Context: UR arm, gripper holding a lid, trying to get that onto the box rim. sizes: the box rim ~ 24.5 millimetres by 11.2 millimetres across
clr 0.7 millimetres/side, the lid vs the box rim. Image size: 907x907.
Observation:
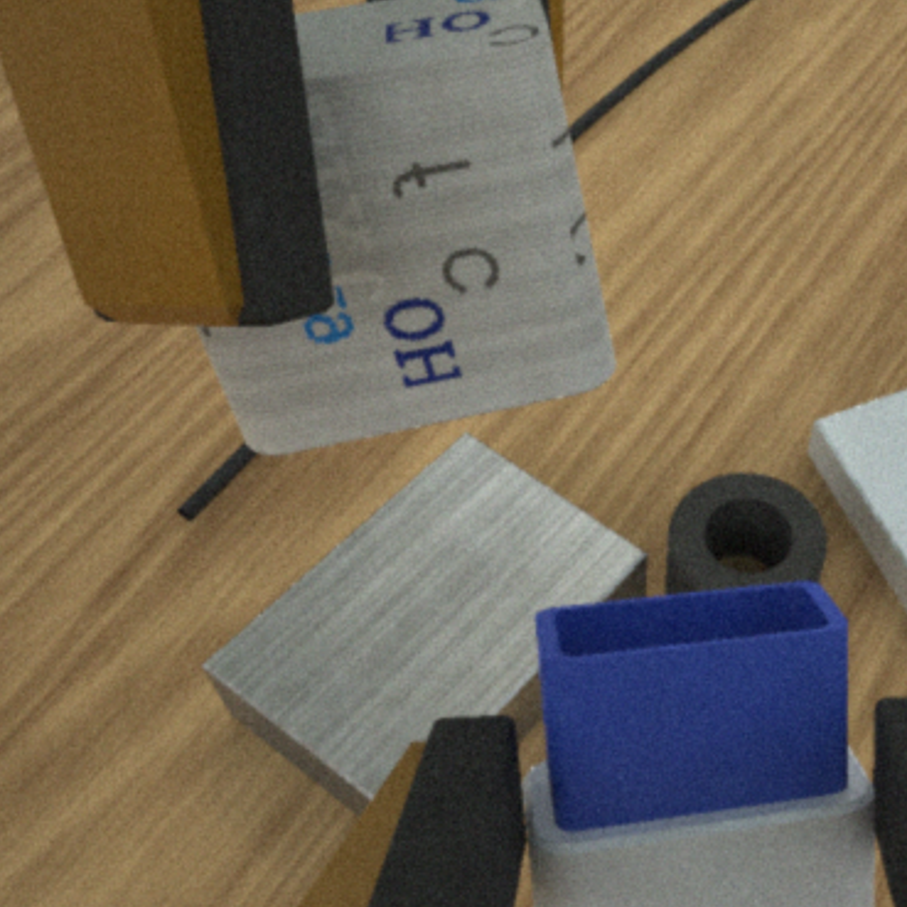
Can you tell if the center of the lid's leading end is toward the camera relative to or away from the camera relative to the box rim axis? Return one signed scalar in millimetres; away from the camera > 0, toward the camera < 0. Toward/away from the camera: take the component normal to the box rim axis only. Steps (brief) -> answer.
Leading end at x=434, y=375, box rim at x=689, y=618
Gap along the axis ≈ 20.0 mm
Pushed straight on, it lands at x=458, y=611
Its miss has a component of 26.1 px away from the camera
Scale that way ≈ 4.61 px/mm
Offset = 26.1 / 4.61 = 5.7 mm
=> +5.7
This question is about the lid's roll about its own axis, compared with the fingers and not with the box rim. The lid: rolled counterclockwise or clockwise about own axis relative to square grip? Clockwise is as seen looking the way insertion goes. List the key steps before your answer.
Across its leading end, its midline runs from x=252, y=412 to x=609, y=340
Square in the fingers, that would run from x=283, y=361 to x=596, y=391
So it's rolled about 31° counterclockwise
=> counterclockwise
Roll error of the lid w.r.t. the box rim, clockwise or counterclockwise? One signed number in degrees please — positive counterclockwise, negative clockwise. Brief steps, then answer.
Across its leading end, its midline runs from x=252, y=412 to x=609, y=340
Matched to the box rim, that would run from x=251, y=414 to x=609, y=338
So it's rolled about 1° clockwise
=> -1
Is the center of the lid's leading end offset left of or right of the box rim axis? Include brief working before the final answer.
Leading end at x=434, y=375, box rim at x=689, y=618
Gap along the axis ≈ 20.0 mm
Pushed straight on, it lands at x=458, y=611
Its miss has a component of 229.9 px left
Scale that way ≈ 12.32 px/mm
Offset = 229.9 / 12.32 = 18.7 mm
=> left
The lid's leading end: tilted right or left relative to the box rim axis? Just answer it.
right
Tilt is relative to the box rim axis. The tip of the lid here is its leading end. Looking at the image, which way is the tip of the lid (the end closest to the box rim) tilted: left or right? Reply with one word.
right
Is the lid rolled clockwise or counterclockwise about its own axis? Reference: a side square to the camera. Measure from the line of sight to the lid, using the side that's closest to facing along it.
clockwise
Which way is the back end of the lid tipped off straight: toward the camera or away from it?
The back end is tipped toward the camera.
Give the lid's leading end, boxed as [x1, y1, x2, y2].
[243, 298, 622, 465]
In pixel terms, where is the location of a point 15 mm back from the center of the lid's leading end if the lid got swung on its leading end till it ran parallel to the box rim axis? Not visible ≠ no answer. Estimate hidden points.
x=413, y=177
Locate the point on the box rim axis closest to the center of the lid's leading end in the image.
x=679, y=377
